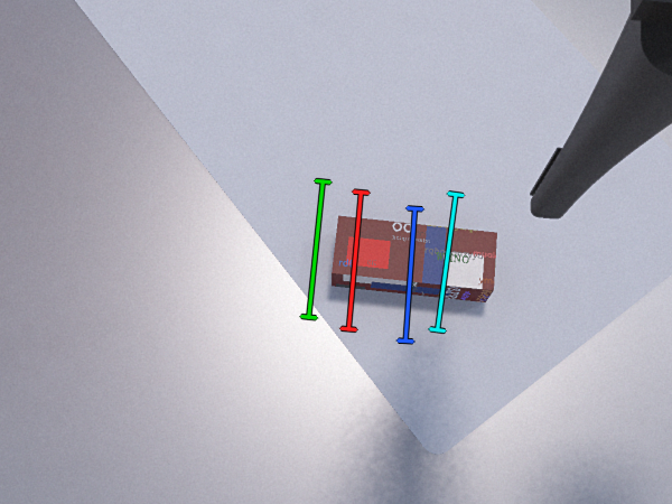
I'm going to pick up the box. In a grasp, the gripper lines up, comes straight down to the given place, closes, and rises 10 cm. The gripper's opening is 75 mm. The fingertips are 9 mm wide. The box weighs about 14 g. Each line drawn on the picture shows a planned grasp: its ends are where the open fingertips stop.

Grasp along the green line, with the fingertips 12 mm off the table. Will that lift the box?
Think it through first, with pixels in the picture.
Open fingertips: (308, 317) and (322, 181)
Way in: clear.
Between the pads: nothing. They close 5 mm to the side of it.
Answer: No.
